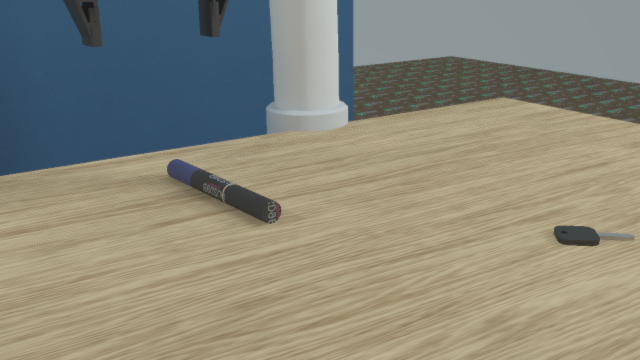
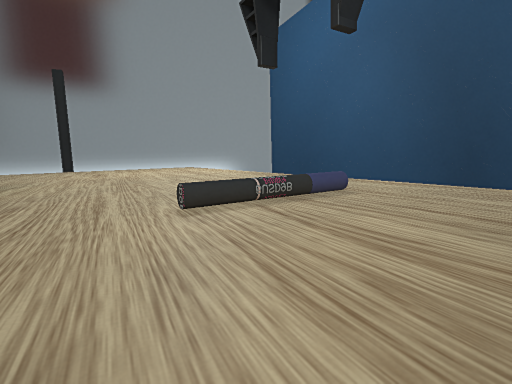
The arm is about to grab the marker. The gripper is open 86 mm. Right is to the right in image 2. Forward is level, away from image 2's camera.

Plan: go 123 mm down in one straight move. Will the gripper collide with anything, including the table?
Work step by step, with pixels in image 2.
Path of the gripper's tip: [299, 51] to [301, 197]
Height above the table: 116 mm to -6 mm
After 117 mm, a finger hits the table at [354, 195].
Answer: Yes.
